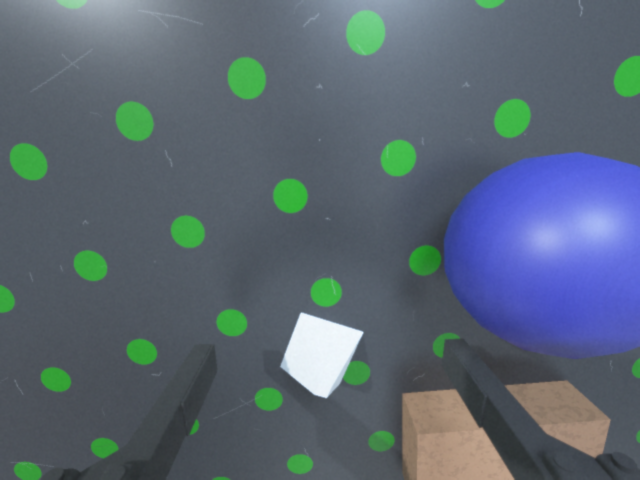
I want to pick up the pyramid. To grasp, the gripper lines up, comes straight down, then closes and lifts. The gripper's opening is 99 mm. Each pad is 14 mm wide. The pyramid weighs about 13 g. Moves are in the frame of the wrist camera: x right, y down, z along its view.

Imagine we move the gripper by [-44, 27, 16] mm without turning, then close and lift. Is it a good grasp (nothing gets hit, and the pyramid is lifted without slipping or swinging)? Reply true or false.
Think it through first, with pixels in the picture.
Open fingertips: [136, 399] and [339, 394]
Their height above the table: 20 mm
Way in: clear.
The fingers overlap it by 8 mm from their tips.
They only catch its edge, so the first finger pushes it aside.
Answer: false

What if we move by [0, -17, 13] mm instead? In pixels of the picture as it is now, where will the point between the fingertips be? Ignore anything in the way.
[329, 308]

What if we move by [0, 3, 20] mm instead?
[328, 346]

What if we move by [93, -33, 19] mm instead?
[515, 274]
